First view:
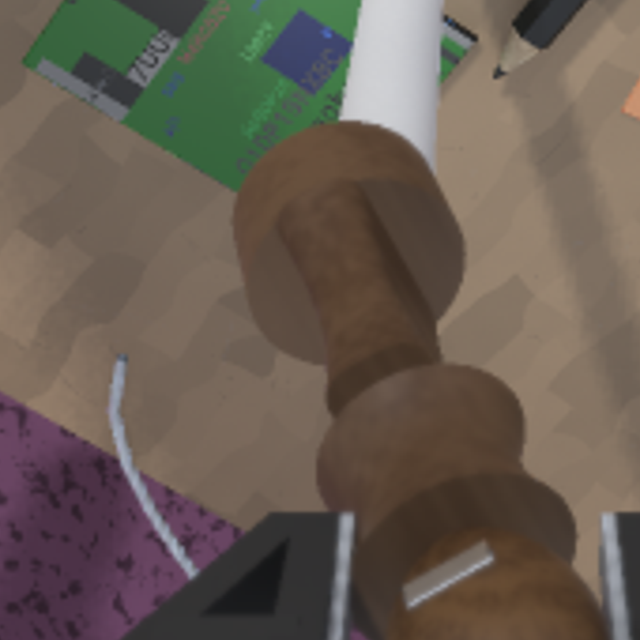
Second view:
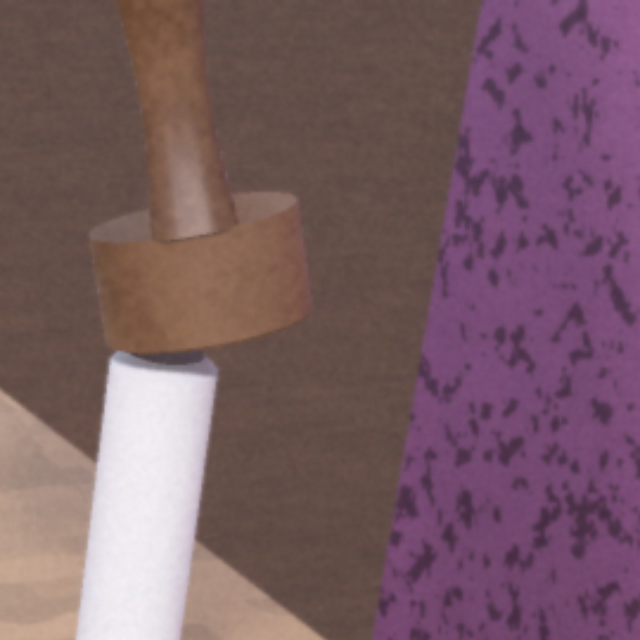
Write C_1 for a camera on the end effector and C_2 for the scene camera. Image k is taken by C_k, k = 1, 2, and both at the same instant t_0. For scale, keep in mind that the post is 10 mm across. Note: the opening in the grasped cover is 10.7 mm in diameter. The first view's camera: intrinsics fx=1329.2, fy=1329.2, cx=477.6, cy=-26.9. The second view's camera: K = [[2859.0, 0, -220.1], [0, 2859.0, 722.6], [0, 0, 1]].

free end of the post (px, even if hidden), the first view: (379, 191)
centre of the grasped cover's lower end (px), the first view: (335, 210)
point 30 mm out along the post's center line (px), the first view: (352, 418)
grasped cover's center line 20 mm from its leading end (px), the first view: (385, 348)
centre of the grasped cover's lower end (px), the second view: (208, 327)
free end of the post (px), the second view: (165, 351)
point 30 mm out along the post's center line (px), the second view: (208, 26)
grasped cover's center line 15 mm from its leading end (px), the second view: (184, 164)
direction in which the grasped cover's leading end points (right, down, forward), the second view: [0.19, 0.93, 0.31]
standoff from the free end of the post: 3 mm
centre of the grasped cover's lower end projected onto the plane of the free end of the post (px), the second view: (204, 360)
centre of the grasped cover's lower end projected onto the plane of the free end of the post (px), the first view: (339, 190)

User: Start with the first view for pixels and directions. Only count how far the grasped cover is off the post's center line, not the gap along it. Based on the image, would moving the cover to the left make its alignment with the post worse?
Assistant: Yes

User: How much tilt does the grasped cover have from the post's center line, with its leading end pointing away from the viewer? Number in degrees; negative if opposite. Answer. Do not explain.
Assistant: +3

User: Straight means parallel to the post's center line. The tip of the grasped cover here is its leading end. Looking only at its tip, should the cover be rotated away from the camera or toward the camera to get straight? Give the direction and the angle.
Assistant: Toward the camera, 3°

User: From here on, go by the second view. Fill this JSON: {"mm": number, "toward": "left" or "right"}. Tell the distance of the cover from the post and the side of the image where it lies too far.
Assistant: {"mm": 4, "toward": "right"}
